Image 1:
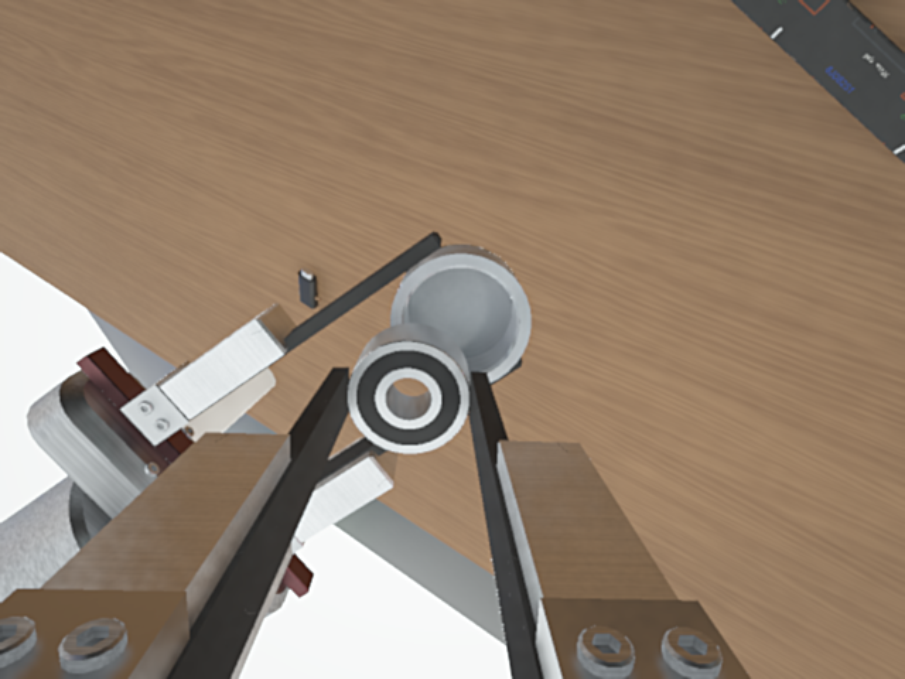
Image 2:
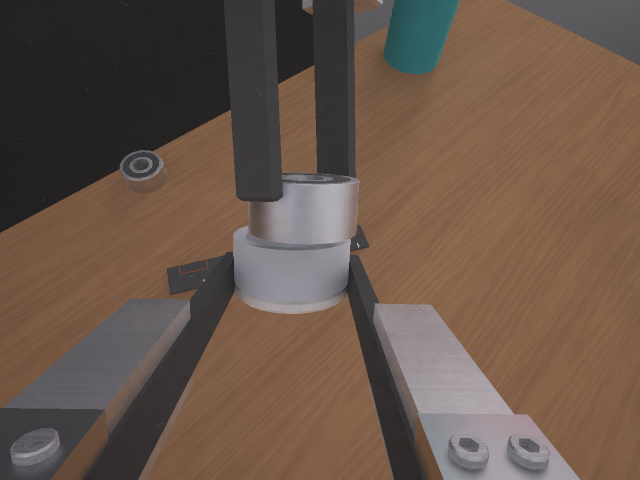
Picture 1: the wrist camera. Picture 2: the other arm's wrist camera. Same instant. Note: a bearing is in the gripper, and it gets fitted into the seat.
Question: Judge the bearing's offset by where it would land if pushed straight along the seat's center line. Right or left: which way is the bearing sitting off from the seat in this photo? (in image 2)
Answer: right
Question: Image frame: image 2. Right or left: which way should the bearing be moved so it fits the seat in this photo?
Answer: left
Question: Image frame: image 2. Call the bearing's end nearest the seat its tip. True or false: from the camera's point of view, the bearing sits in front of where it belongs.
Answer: True
